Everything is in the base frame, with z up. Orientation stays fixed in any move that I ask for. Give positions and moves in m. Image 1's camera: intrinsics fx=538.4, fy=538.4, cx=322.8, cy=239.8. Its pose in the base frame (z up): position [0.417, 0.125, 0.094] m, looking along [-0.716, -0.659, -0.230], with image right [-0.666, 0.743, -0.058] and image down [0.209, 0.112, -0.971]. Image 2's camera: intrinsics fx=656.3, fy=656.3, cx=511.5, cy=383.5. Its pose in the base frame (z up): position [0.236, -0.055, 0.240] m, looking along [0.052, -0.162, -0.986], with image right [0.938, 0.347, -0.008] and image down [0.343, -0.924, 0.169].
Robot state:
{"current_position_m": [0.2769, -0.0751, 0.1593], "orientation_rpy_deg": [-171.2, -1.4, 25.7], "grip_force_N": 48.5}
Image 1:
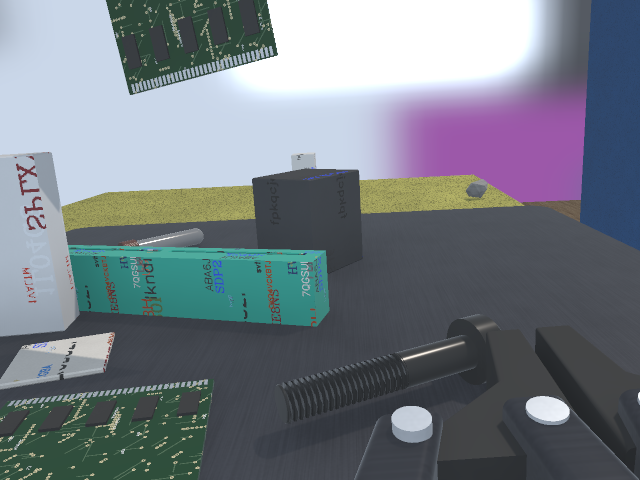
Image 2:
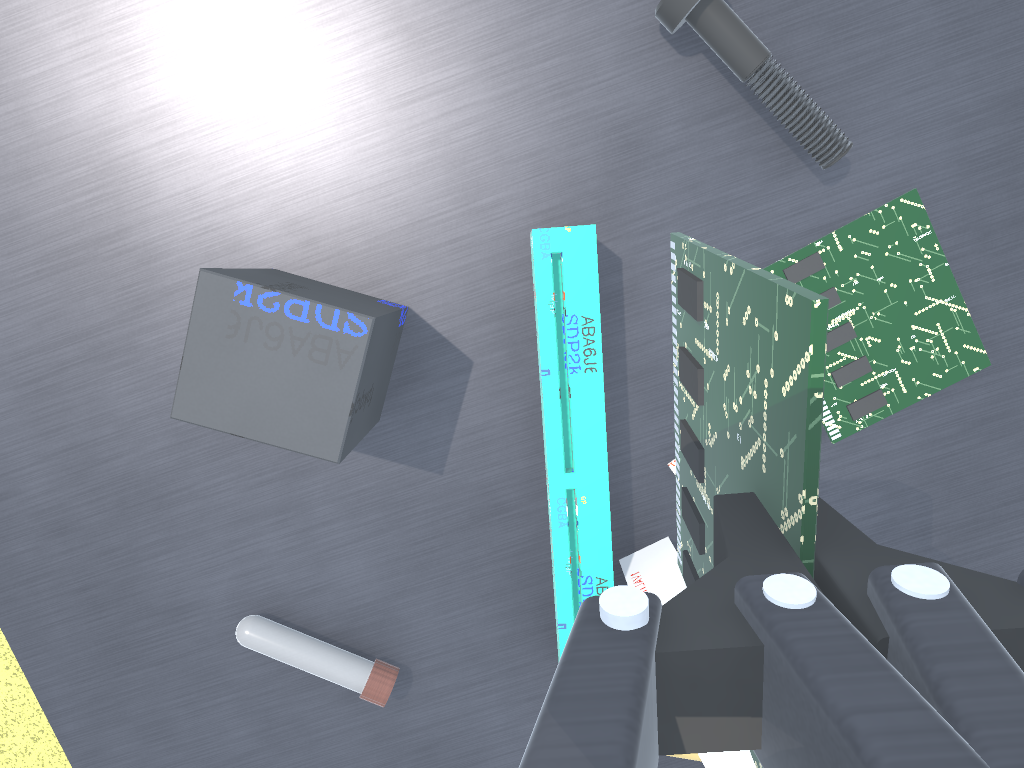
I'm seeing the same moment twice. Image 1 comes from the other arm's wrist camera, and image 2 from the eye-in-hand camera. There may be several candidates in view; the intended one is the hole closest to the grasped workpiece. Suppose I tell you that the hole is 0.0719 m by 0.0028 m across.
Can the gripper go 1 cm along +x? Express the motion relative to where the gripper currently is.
[0.0100, 0.0000, 0.0000]
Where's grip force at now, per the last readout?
48.5 N
